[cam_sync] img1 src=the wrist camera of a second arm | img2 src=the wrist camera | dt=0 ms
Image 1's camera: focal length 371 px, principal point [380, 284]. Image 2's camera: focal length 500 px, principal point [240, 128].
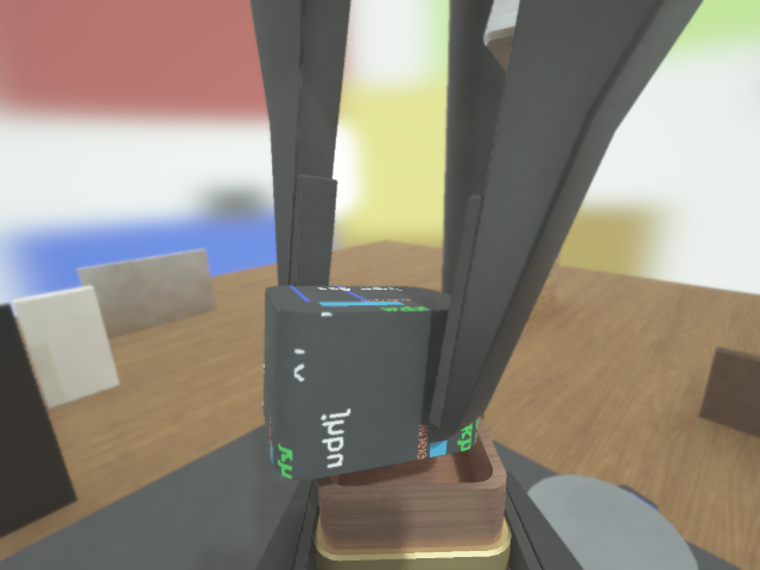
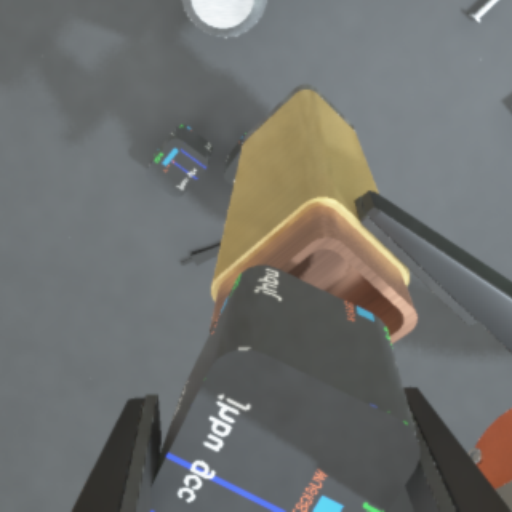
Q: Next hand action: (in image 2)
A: Swing the held lid's tail end 2 deg right and 9 deg farther from the camera, pivoting on its leading end. Twist it 21 deg clockwise, as seen from its tail end. Shift the held lid 6.6 mm right and 6.8 mm closer to the camera. Then guide it straight on.
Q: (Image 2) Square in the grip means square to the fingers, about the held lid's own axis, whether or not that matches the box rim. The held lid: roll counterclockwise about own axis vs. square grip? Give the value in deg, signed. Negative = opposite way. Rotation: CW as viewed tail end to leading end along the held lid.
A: -26
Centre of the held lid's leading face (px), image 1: [364, 422]
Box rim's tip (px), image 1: [407, 439]
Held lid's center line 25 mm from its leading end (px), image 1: [369, 310]
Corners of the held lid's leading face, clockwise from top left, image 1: [261, 401], [413, 385], [488, 447], [276, 488]
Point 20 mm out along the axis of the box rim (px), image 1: [406, 358]
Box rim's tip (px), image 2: [310, 326]
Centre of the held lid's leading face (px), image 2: [280, 370]
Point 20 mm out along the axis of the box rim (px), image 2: [316, 406]
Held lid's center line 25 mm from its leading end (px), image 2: [272, 471]
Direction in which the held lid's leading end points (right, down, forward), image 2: [0.13, -0.18, 0.98]
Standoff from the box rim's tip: 5.3 mm
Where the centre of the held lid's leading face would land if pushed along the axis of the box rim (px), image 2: [280, 351]
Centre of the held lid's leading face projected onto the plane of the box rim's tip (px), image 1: [365, 442]
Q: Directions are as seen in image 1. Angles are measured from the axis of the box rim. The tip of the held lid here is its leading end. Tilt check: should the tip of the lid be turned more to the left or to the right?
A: right
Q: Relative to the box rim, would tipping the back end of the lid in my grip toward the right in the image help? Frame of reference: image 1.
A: No
